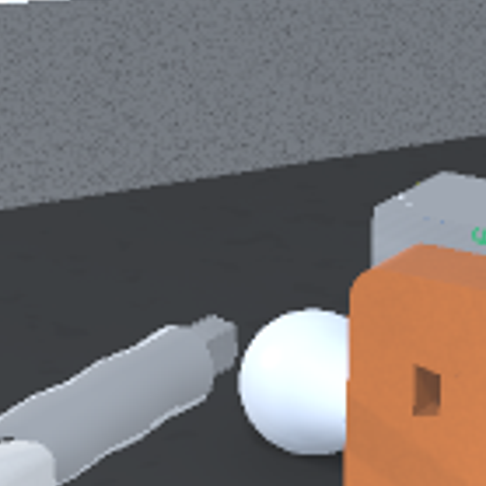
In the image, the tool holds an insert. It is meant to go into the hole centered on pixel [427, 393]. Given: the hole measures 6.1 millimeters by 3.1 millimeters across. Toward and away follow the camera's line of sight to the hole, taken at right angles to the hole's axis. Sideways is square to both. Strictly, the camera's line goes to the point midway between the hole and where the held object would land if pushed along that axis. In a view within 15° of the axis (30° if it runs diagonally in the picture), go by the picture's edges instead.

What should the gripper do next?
Shift the insert 16.4 mm down in the image and 17.1 mm toward the camera. Then guide it straight in.
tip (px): (224, 341)
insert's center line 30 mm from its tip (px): (65, 430)
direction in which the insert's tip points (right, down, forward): [0.38, -0.33, 0.86]
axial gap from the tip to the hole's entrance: 2.6 mm
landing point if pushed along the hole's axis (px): (237, 334)
